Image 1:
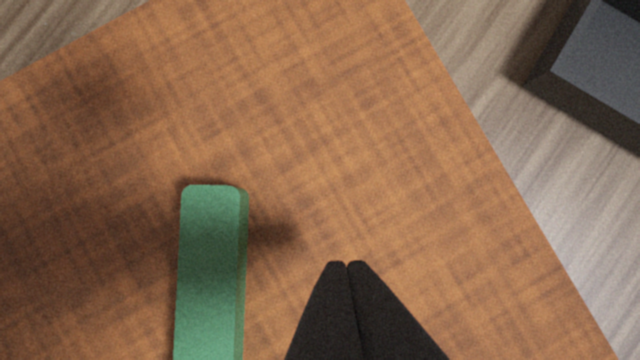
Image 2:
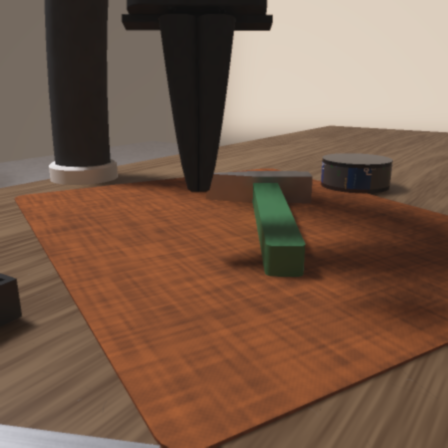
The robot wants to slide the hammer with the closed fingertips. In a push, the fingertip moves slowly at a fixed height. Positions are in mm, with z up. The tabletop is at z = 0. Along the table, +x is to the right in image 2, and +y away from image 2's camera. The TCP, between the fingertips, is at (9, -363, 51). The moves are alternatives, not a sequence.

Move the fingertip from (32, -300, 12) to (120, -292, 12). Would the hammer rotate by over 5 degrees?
Yes

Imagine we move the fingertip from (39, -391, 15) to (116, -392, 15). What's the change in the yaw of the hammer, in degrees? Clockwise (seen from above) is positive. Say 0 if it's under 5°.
-20

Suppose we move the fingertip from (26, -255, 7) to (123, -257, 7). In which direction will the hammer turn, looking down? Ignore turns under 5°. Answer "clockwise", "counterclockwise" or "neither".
counterclockwise

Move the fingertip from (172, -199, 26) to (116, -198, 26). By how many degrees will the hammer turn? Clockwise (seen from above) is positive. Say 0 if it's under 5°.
0

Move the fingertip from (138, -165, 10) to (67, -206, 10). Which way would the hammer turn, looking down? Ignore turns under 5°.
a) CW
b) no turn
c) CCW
b

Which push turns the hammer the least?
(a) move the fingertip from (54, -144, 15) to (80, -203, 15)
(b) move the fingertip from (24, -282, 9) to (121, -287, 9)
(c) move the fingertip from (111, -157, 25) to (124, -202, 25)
(a)

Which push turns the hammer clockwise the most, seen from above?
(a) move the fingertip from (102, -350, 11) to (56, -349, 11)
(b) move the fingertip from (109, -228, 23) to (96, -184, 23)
(a)
